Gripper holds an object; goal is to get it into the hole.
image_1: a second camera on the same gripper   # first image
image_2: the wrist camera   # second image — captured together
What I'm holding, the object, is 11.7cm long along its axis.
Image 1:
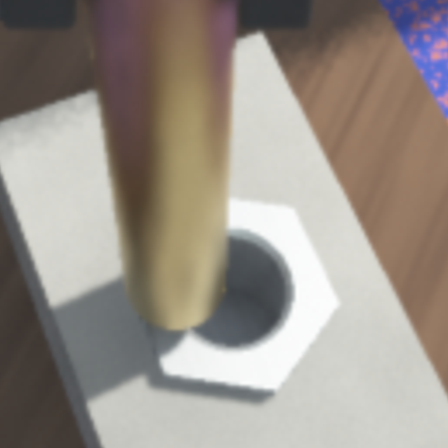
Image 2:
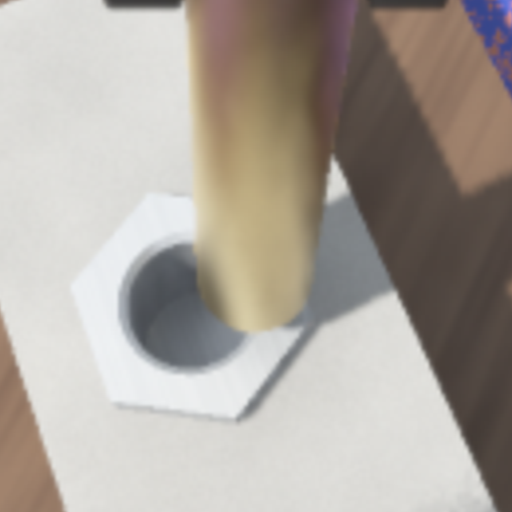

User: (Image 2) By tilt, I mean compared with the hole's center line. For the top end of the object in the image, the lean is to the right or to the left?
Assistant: right

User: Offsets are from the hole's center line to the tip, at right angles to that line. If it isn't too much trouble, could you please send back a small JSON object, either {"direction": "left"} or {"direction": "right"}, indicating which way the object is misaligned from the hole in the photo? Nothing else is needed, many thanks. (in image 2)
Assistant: {"direction": "right"}

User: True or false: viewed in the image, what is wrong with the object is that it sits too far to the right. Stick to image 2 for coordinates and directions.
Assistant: True

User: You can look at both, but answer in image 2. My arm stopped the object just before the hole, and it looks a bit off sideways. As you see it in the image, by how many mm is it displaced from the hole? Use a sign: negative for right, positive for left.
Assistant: -10.4 mm
